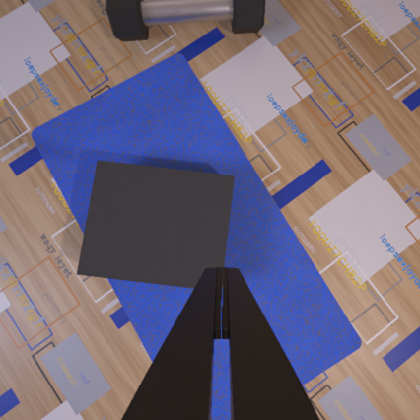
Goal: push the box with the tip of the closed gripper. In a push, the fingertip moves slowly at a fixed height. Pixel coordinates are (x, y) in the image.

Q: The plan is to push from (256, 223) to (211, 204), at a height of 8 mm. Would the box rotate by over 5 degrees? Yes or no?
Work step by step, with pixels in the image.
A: In the image, it goes mostly left.
The center of mass is at (162, 226).
The push's line passes above the center of mass.
Pushing left, above the center of mass, turns it counterclockwise.
Answer: Yes
